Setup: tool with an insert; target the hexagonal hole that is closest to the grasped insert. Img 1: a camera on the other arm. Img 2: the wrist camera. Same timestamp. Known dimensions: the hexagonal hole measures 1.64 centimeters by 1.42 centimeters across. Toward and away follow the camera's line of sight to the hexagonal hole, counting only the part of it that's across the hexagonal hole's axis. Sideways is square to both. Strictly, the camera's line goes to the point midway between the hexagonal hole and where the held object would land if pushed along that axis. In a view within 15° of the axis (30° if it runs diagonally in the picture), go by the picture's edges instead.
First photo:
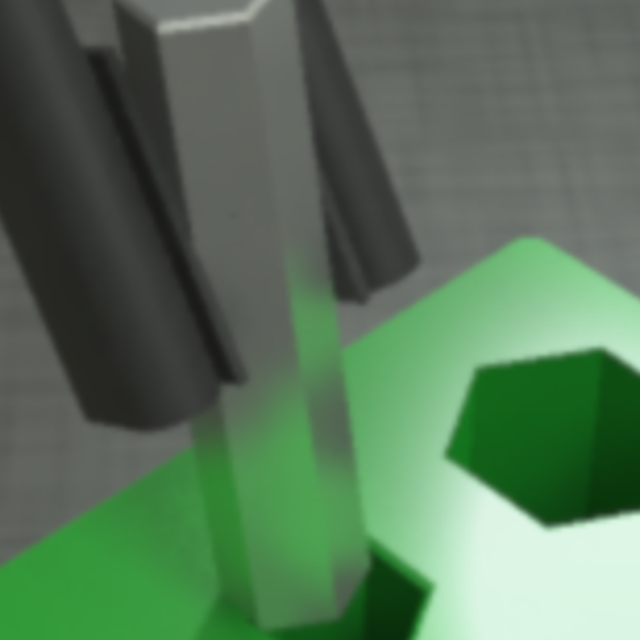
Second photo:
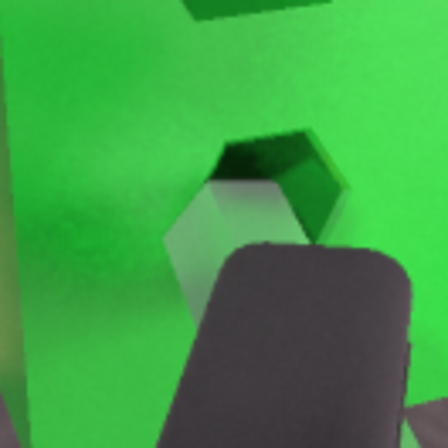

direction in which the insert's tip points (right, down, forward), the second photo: [-0.31, -0.31, 0.90]
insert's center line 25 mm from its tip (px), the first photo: (262, 373)
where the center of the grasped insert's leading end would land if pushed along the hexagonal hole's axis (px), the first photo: (295, 587)

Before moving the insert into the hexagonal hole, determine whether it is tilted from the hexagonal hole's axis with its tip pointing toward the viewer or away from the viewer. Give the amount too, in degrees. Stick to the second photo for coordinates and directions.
0°
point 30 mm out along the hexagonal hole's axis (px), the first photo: (348, 354)

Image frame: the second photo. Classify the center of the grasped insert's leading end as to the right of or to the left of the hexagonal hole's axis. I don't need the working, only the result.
left

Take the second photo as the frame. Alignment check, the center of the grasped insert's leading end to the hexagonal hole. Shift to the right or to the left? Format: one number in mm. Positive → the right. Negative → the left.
5
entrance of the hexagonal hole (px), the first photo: (342, 601)
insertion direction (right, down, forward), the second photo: [-0.40, -0.23, 0.89]
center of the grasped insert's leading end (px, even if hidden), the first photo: (295, 580)
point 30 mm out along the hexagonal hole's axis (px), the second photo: (393, 348)
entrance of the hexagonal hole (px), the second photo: (270, 206)
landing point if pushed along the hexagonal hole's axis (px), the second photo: (229, 232)

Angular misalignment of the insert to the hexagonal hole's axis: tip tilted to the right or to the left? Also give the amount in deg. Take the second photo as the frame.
7° right

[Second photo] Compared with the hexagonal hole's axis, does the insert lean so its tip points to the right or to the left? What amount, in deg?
7° right
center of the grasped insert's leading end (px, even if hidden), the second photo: (232, 235)

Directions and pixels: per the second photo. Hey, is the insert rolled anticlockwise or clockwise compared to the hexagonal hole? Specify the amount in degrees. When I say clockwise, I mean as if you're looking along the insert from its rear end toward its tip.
9° clockwise

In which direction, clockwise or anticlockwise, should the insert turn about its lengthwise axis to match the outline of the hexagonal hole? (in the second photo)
anticlockwise
